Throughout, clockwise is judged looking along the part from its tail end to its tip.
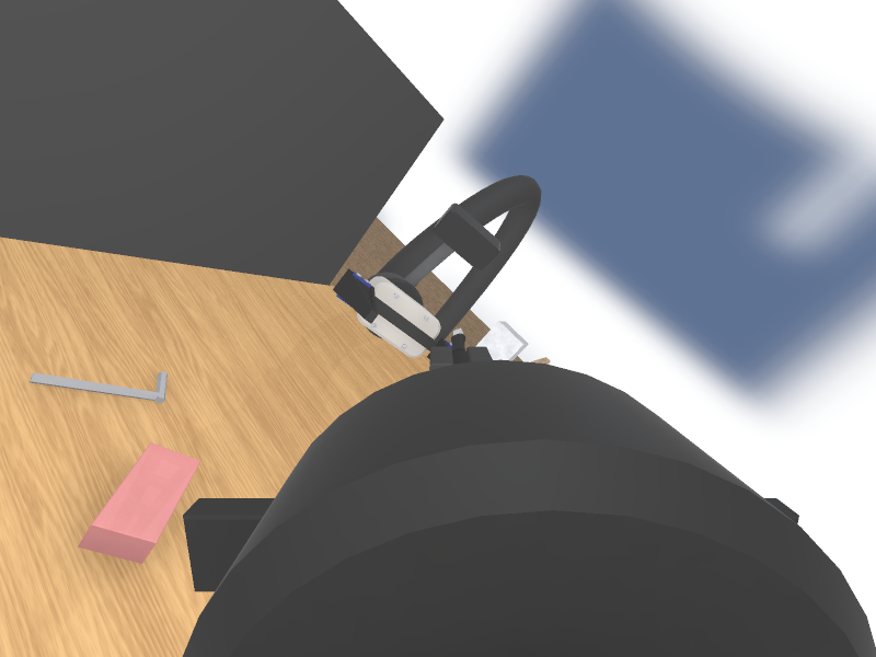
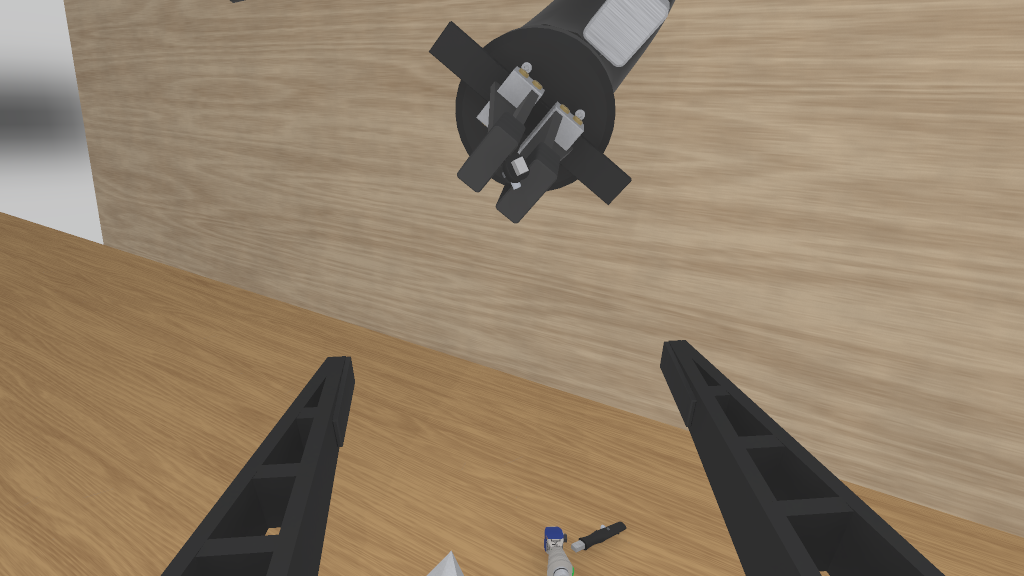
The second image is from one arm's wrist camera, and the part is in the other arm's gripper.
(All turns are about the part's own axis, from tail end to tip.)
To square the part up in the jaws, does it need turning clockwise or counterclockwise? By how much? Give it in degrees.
26 deg clockwise
